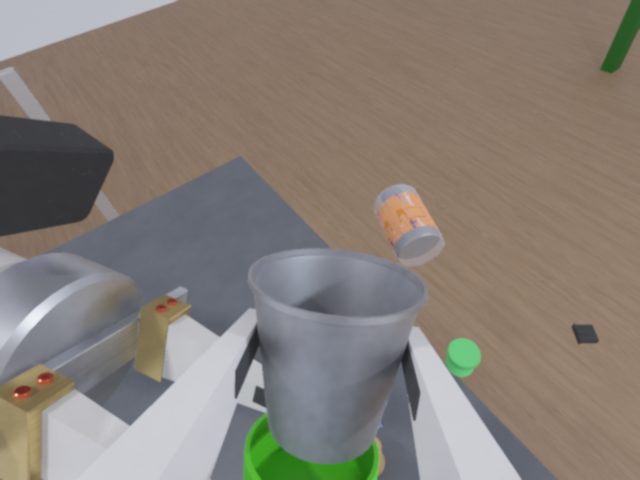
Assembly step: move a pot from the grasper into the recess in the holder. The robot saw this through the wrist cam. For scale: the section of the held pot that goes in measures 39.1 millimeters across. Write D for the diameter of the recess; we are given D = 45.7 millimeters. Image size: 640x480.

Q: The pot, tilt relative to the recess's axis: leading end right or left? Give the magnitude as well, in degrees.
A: 0 deg
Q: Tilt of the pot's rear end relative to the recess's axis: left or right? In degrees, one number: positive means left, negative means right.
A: 0
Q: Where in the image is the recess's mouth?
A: (312, 445)
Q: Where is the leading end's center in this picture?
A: (322, 419)
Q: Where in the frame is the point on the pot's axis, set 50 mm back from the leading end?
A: (336, 291)
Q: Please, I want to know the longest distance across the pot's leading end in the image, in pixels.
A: 109 px
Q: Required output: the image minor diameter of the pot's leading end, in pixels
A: 78 px
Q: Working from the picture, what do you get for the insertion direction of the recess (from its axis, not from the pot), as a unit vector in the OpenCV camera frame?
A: [-0.08, 0.95, 0.29]
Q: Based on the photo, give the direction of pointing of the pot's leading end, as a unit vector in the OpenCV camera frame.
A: [-0.09, 0.96, 0.28]
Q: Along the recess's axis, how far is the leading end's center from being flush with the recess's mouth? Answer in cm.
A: 1.20 cm
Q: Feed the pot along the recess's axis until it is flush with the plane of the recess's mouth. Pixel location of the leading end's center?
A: (319, 446)
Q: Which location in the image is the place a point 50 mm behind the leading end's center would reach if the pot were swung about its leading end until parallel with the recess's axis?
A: (335, 292)
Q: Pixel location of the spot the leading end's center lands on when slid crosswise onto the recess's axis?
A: (315, 418)
